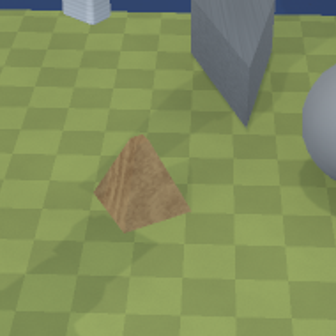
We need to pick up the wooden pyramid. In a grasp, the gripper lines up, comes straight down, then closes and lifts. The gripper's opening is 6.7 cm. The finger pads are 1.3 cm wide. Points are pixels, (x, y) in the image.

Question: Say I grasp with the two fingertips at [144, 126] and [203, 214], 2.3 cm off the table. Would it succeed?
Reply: Yes.
